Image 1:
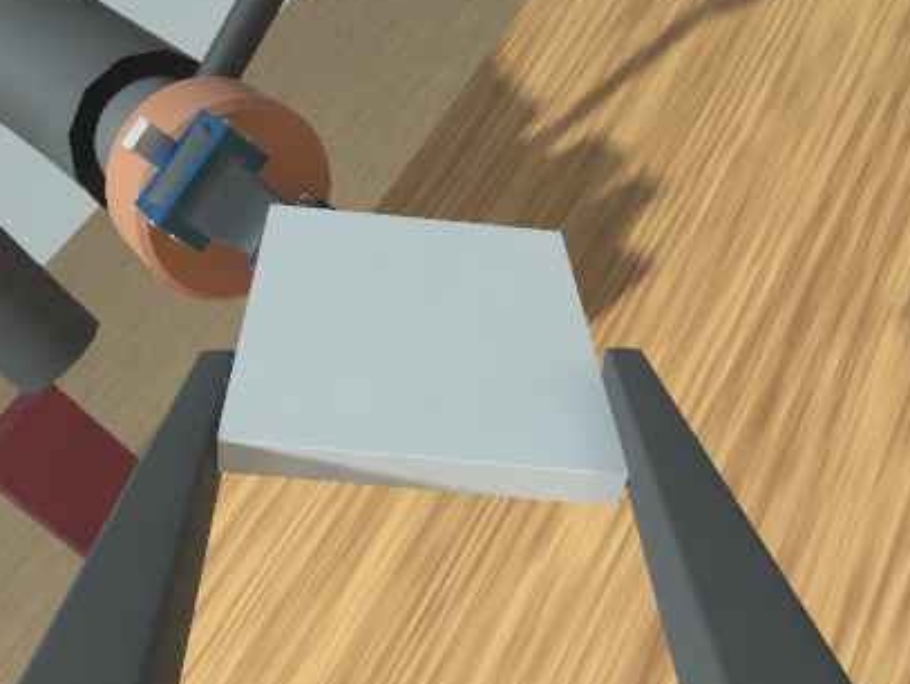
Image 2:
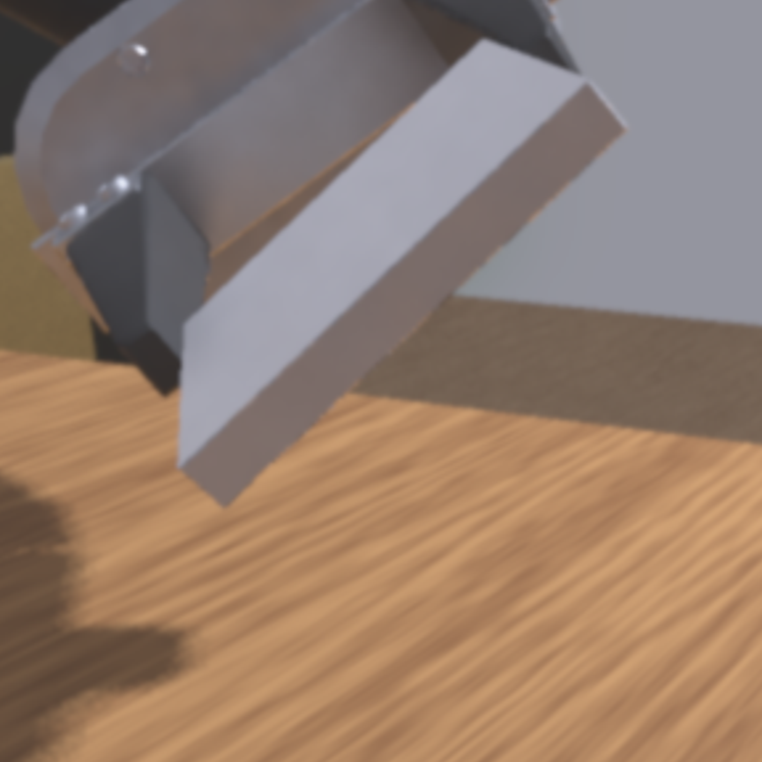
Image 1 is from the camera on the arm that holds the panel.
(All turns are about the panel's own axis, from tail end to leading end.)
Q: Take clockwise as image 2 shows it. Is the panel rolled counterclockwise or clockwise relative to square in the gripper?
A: Counterclockwise

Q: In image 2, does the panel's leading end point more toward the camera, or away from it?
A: Toward

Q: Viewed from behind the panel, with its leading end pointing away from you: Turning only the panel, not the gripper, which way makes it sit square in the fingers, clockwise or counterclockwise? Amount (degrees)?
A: 7° counterclockwise
